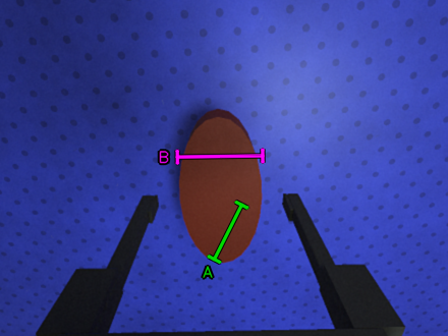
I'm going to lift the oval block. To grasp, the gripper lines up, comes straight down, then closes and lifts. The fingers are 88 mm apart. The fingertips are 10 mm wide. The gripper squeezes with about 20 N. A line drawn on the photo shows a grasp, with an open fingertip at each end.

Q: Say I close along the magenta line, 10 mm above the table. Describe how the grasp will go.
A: It's held firmly, and lifts cleanly.
